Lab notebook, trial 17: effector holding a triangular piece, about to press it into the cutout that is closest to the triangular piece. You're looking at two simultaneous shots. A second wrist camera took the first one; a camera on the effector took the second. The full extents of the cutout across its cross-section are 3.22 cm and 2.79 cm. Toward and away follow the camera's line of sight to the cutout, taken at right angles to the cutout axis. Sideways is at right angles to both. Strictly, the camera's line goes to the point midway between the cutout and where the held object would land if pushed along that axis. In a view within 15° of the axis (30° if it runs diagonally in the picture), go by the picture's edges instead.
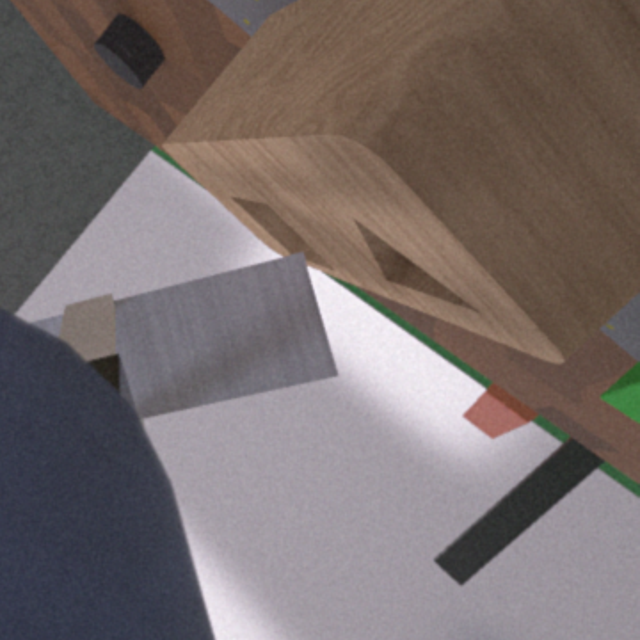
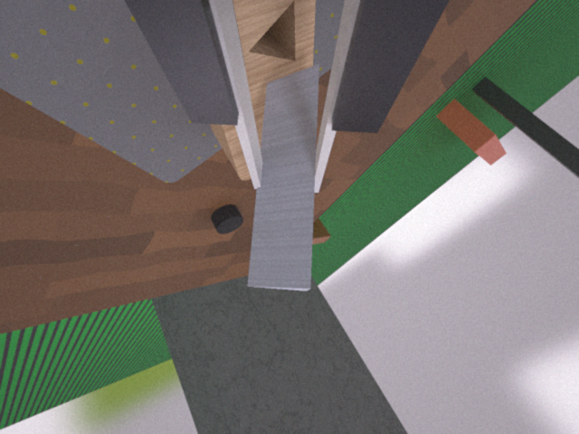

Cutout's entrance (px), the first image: x=404, y=269
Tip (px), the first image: x=312, y=317
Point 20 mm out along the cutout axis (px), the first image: x=340, y=335
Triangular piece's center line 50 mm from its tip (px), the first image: x=125, y=362
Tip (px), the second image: x=299, y=85
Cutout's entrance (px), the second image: x=279, y=39
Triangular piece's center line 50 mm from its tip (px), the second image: x=294, y=168
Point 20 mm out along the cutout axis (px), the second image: x=298, y=60
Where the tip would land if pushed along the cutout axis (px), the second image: x=282, y=64
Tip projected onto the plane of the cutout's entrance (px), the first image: x=367, y=260
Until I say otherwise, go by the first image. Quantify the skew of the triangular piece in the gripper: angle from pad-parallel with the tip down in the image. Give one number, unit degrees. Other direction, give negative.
0
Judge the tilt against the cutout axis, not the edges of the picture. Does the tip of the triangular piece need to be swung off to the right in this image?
No.
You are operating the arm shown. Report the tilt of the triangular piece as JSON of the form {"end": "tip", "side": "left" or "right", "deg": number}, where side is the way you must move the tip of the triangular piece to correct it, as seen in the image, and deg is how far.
{"end": "tip", "side": "left", "deg": 33}
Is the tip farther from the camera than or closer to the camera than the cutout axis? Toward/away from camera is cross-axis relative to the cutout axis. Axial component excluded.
Farther
